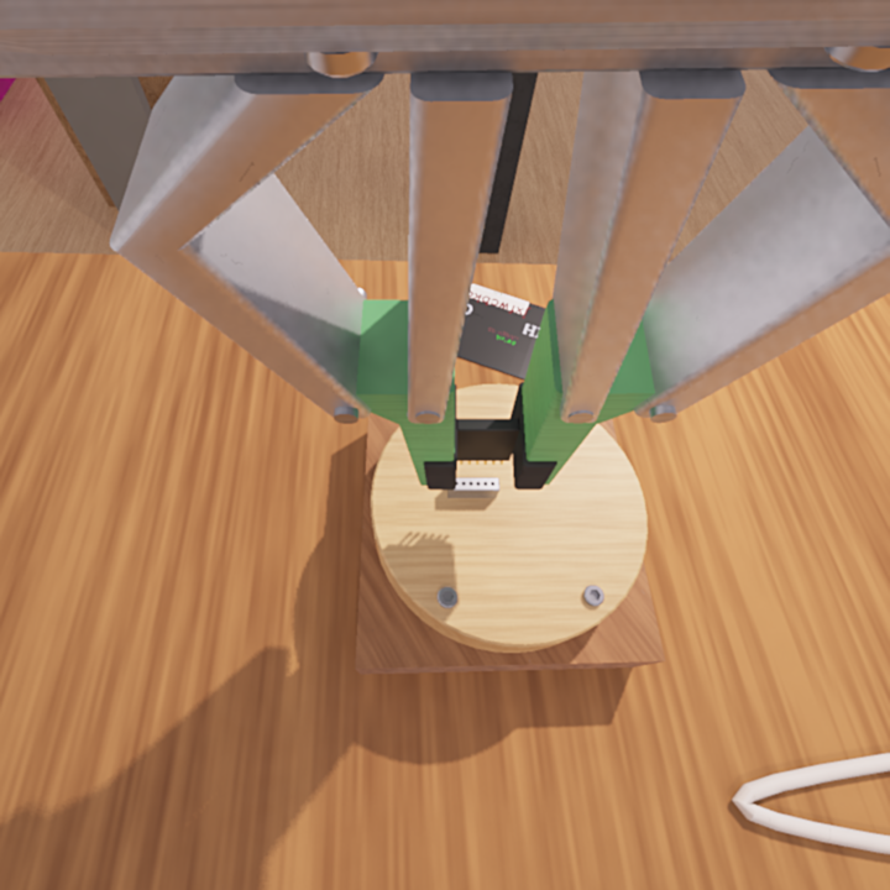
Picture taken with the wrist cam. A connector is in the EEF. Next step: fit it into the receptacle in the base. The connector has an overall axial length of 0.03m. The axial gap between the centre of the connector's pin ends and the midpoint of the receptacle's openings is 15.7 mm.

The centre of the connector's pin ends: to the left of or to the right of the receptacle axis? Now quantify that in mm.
0.0 mm
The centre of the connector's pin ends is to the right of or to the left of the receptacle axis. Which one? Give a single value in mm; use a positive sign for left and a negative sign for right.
0.0
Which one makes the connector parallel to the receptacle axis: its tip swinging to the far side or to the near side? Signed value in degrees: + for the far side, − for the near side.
-8
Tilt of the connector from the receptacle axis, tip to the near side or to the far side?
far side
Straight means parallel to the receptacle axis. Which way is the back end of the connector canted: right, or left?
It's canted left.
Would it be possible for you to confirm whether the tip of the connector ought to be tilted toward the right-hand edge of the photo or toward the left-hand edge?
It ought to be tilted toward the left-hand edge.
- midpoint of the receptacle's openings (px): (474, 483)
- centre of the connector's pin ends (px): (481, 463)
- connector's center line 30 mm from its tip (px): (487, 424)
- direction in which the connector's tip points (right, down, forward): [0.01, 0.37, 0.93]
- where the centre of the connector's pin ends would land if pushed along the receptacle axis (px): (474, 483)
